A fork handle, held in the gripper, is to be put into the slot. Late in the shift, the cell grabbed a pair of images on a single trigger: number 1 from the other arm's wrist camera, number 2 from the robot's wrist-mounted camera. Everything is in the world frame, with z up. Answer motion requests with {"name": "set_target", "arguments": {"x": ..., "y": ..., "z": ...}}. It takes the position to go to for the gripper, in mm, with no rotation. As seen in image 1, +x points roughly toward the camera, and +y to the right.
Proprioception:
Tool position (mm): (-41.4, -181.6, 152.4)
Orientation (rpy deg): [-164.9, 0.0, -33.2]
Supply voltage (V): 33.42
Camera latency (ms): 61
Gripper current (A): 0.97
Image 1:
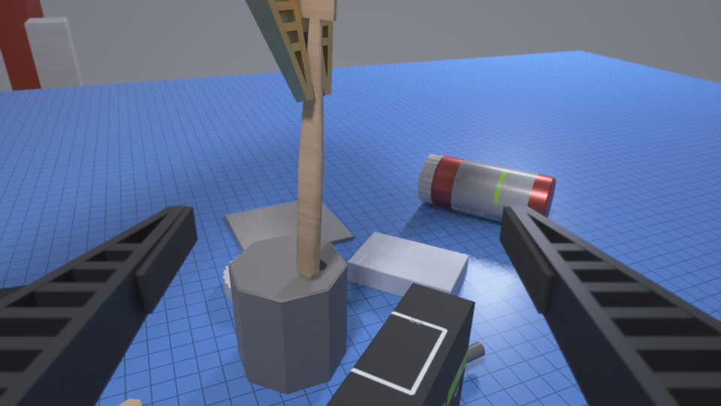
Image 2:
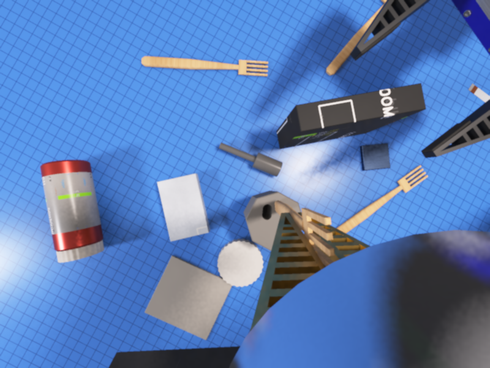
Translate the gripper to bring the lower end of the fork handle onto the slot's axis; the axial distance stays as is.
{"name": "set_target", "arguments": {"x": -53.9, "y": -180.4, "z": 152.4}}
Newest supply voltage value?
33.42 V
